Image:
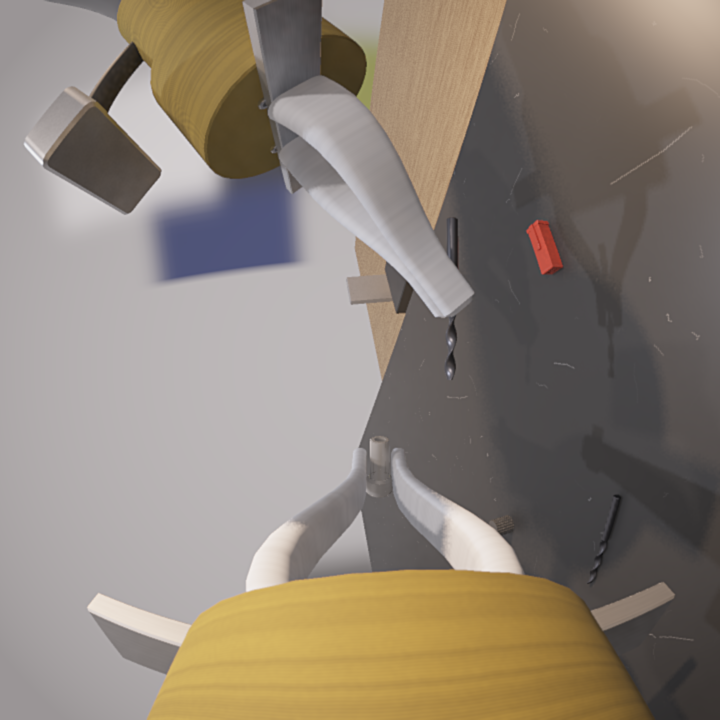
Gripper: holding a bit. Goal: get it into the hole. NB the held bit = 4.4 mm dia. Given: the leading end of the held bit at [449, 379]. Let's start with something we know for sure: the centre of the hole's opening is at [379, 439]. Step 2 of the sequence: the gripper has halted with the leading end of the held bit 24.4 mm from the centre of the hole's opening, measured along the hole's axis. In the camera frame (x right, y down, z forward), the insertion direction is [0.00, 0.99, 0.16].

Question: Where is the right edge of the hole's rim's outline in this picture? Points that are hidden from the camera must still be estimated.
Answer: [385, 439]
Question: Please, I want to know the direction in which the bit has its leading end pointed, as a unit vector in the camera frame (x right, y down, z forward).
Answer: [-0.03, 1.00, 0.08]
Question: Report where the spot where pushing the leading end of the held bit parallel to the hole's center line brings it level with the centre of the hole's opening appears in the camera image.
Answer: [445, 440]
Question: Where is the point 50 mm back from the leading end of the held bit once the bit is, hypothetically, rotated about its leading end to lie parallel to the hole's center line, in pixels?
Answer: [451, 243]
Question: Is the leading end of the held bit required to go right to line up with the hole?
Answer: No
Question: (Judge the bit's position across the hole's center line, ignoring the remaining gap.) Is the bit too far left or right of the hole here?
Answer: right
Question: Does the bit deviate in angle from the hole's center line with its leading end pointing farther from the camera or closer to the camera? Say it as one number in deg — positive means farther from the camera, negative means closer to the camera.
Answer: -5
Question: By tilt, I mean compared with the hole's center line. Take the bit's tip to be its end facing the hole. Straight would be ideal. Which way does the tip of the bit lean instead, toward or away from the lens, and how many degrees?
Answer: Toward the lens, 5°
